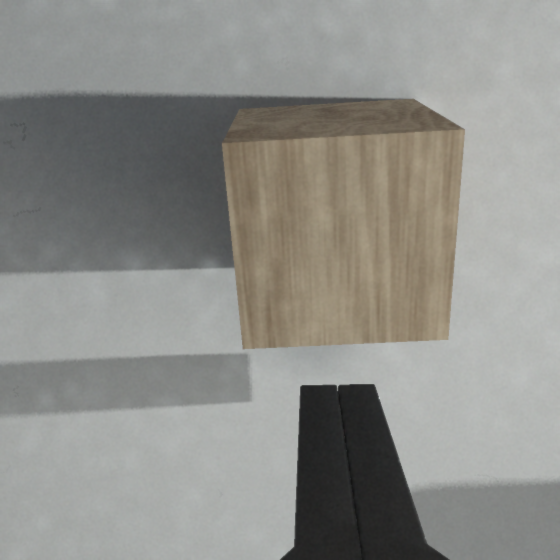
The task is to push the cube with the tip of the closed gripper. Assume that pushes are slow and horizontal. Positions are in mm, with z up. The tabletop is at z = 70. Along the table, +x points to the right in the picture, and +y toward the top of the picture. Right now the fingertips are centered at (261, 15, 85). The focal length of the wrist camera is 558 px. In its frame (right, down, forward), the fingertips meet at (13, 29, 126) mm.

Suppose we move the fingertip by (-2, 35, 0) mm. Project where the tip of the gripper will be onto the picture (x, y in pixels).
(332, 270)

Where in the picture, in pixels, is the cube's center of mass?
(334, 214)

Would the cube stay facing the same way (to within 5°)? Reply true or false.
true

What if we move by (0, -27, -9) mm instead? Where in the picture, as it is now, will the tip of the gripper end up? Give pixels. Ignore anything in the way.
(329, 473)

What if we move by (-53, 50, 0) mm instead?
(65, 192)

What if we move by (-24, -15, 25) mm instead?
(224, 549)
